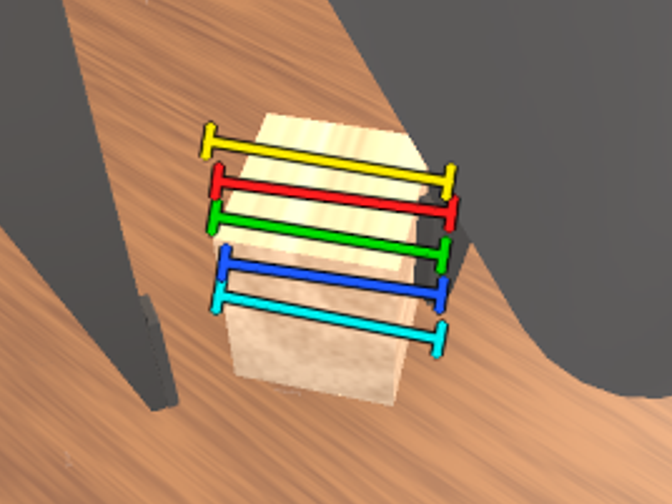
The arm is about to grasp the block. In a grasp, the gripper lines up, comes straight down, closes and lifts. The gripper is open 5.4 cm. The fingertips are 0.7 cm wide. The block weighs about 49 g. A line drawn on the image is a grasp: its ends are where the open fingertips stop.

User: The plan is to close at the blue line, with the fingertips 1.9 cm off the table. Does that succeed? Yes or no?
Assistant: Yes
